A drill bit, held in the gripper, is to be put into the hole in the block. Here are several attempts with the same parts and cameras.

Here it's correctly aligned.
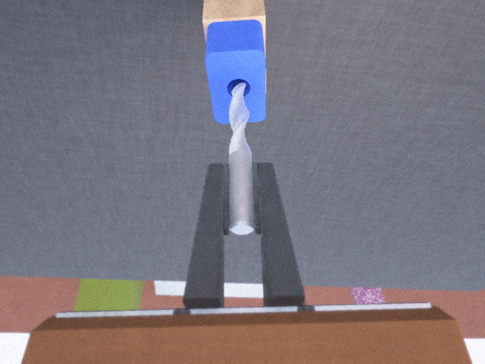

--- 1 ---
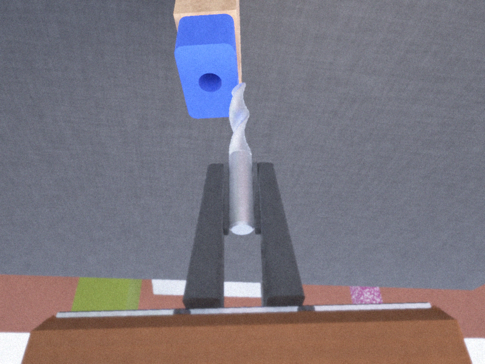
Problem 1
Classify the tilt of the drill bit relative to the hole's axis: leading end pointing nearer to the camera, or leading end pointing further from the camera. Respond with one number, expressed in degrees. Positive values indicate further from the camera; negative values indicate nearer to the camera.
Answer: 0
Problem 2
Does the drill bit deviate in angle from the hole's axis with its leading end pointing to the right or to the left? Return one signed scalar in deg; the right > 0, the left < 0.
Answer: 0

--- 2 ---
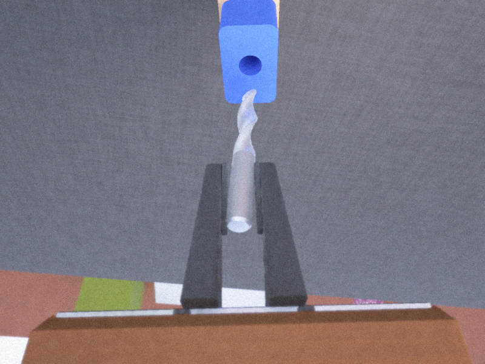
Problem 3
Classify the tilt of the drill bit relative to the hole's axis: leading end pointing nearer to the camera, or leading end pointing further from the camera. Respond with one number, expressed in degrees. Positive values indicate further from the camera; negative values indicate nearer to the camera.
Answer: 3
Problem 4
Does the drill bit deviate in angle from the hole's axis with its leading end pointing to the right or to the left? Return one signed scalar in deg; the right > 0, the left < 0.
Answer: 3

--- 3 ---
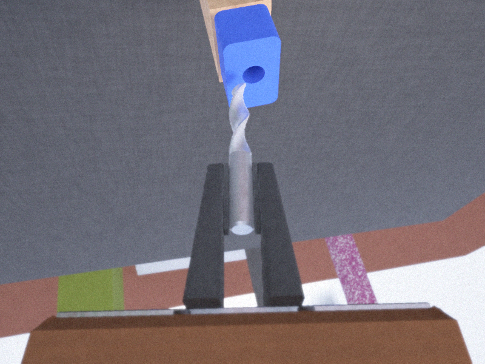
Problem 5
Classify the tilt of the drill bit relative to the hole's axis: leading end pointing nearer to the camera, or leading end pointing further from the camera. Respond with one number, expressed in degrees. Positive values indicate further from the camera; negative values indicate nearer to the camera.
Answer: 8
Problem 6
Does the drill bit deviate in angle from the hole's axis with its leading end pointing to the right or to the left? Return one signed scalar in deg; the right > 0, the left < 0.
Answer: 9

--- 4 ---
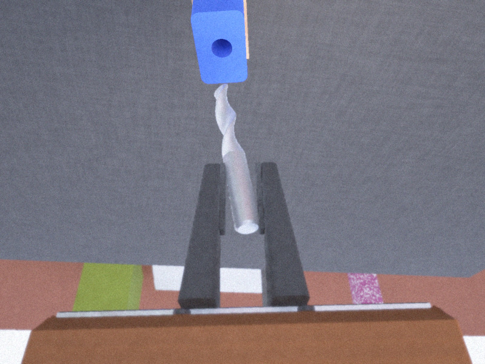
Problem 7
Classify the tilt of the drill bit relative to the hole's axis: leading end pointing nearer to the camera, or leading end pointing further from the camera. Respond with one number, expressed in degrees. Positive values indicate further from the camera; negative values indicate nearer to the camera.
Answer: 1
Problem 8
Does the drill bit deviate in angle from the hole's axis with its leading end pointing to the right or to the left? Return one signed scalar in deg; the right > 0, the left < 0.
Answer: -8

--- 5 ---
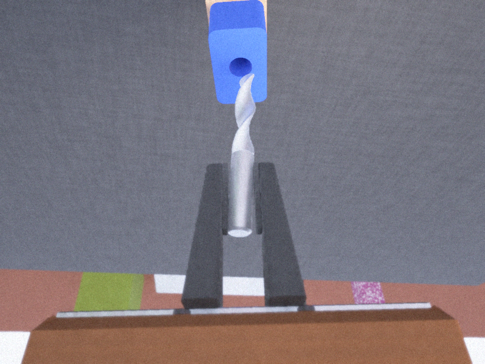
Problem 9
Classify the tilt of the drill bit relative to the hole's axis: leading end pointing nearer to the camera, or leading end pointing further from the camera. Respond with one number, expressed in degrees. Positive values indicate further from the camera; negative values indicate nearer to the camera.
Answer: -7
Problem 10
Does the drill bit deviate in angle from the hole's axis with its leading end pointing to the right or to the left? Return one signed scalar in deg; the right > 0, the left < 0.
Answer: 4

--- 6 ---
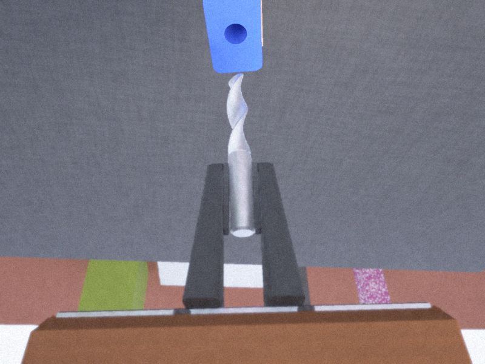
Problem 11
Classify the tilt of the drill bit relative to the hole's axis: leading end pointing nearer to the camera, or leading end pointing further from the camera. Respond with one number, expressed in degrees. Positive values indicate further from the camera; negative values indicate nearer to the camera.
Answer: -6
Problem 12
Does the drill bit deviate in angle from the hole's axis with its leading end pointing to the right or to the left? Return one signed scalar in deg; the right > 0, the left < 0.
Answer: -1

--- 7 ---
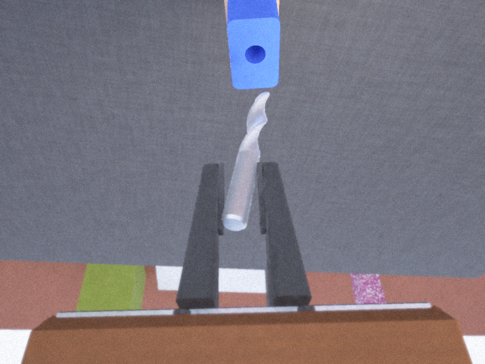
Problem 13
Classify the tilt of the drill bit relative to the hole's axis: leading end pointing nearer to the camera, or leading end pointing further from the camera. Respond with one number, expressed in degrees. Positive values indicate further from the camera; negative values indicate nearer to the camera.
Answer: 7
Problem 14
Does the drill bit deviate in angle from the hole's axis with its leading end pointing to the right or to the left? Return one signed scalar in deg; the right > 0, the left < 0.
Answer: 10
